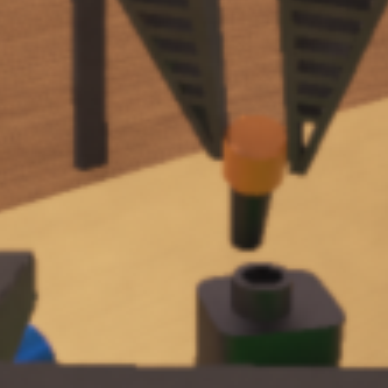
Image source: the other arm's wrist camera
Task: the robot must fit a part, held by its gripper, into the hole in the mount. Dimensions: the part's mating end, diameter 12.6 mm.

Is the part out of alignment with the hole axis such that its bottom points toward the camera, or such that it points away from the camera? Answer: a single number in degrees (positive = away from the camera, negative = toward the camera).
23
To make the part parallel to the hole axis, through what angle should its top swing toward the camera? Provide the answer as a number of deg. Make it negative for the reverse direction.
-23
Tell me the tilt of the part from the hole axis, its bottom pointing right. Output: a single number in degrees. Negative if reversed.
-3
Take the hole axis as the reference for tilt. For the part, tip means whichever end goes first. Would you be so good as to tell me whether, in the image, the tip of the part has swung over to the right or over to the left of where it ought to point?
It has swung 3° over to the left.
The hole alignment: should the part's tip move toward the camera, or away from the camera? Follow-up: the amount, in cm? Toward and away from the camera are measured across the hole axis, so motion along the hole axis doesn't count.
Hard to tell from this view: probably between 1.00 cm toward and 0.00 cm. I'd look again from closer, or from another side.
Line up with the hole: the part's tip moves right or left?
right
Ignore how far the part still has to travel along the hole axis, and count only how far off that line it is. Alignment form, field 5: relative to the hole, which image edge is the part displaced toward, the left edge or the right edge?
Left edge
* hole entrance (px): [262, 275]
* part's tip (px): [246, 238]
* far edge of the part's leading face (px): [247, 225]
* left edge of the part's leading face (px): [228, 237]
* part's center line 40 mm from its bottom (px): [256, 142]
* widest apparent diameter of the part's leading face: 36 px
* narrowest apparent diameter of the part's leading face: 27 px
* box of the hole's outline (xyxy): [241, 265, 284, 285]
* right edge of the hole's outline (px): [284, 276]
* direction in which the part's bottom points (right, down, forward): [-0.07, 0.67, 0.73]
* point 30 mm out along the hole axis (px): [267, 183]
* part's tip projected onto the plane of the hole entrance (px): [245, 265]
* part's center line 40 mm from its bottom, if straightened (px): [251, 112]
